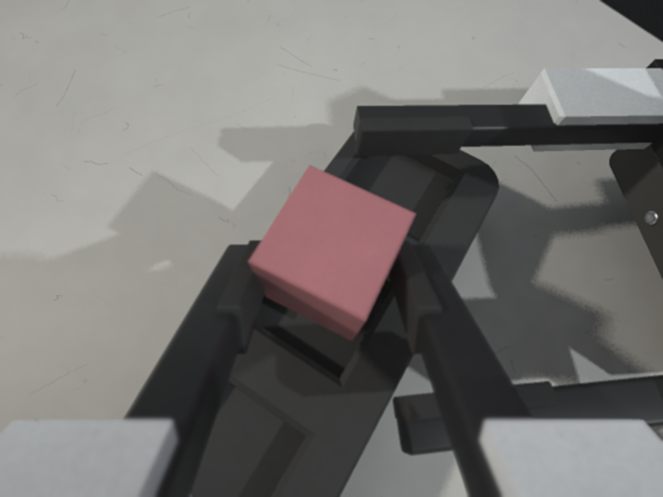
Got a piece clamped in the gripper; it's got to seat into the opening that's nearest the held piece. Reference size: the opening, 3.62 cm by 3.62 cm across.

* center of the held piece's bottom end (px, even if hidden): (329, 277)
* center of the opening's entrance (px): (322, 298)
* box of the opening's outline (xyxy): [245, 230, 395, 378]
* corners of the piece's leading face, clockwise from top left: (311, 223), (388, 260), (350, 338), (268, 296)
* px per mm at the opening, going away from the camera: 2.9
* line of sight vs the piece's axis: 17 degrees
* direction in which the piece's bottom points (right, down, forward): [-0.04, 0.36, 0.93]
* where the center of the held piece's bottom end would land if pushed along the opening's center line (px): (329, 286)
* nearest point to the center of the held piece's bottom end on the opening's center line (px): (321, 291)
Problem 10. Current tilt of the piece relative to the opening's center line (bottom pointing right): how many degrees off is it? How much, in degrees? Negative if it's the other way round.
-1
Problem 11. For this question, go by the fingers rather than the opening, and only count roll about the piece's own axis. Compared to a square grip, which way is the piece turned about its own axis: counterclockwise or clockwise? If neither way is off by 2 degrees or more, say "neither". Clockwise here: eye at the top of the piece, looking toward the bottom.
clockwise
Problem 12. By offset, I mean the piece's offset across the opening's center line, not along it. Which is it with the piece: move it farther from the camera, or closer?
Move it closer to the camera, 4.4 mm.
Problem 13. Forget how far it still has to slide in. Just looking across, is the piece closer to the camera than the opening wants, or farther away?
farther away
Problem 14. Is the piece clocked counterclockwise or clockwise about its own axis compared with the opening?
counterclockwise
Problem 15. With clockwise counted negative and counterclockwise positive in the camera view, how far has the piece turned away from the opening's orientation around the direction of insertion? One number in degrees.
+5°
